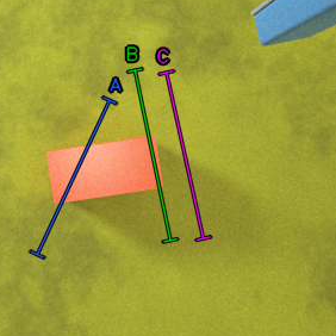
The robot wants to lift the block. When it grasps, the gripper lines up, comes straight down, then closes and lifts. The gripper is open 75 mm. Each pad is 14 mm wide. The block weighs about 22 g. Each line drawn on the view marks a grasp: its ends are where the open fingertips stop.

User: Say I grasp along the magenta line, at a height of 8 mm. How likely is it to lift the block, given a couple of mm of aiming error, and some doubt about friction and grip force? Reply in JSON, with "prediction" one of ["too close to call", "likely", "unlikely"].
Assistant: {"prediction": "unlikely"}
